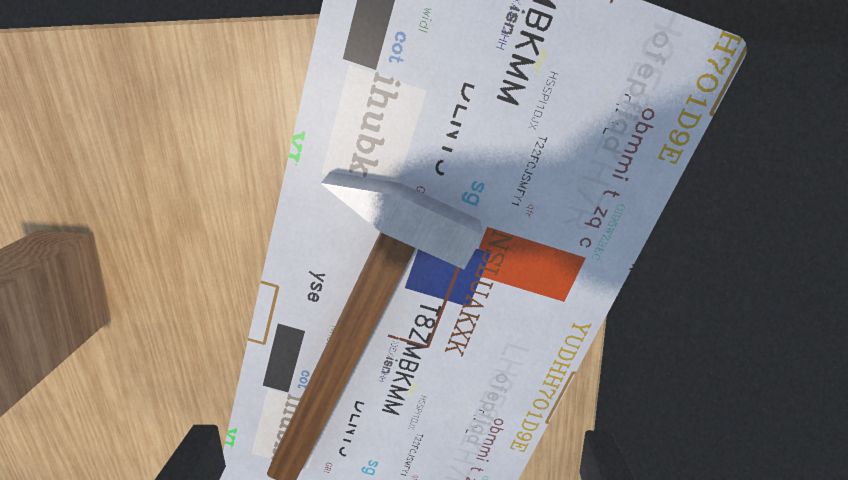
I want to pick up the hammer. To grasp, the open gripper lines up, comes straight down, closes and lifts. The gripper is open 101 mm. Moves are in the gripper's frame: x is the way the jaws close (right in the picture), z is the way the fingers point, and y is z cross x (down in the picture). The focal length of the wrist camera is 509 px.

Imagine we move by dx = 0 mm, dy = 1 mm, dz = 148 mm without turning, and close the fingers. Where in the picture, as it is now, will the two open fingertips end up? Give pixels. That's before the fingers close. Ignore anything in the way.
(328, 246) and (512, 247)

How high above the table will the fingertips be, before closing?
14 mm

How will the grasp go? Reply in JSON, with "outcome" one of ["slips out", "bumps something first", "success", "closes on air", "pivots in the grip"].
{"outcome": "success"}
